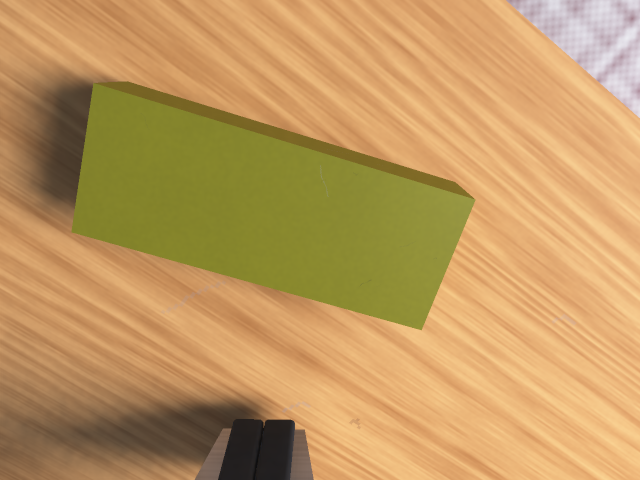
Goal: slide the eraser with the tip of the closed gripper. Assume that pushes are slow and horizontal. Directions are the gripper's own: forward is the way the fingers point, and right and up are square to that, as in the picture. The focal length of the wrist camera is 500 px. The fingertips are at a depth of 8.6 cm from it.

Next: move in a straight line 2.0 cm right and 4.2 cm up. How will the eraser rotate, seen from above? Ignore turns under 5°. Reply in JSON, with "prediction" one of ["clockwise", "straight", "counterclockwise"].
{"prediction": "counterclockwise"}
